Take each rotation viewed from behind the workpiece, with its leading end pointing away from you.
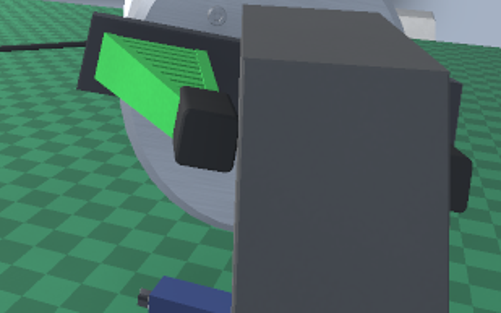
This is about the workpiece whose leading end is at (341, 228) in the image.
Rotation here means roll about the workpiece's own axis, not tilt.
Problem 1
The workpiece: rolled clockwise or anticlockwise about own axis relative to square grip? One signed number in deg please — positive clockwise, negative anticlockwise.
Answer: 9
